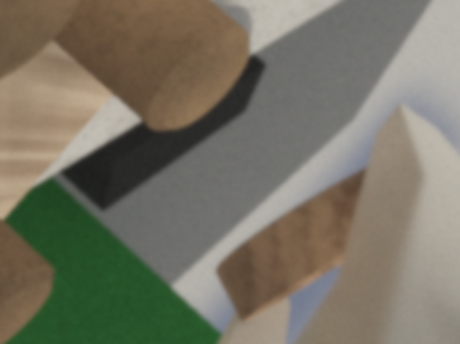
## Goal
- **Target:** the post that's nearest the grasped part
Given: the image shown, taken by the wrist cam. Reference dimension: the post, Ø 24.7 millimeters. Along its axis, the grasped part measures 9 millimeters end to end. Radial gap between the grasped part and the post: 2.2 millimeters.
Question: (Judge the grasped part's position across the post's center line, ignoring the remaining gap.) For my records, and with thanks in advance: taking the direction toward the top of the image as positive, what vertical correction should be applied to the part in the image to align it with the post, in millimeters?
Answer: +3.8 mm
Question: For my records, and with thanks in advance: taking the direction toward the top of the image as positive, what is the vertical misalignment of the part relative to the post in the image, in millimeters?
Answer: -3.8 mm
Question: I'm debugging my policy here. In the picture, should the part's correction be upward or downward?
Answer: Upward
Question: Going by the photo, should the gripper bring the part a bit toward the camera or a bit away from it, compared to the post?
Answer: A bit away from the camera, 10.6 mm.
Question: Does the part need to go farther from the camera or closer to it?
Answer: Farther from the camera, by 10.6 mm.
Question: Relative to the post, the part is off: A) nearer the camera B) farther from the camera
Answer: A
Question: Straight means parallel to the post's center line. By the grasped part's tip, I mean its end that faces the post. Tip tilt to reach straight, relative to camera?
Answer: 3.0° toward the camera.
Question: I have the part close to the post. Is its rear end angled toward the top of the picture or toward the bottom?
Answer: Bottom
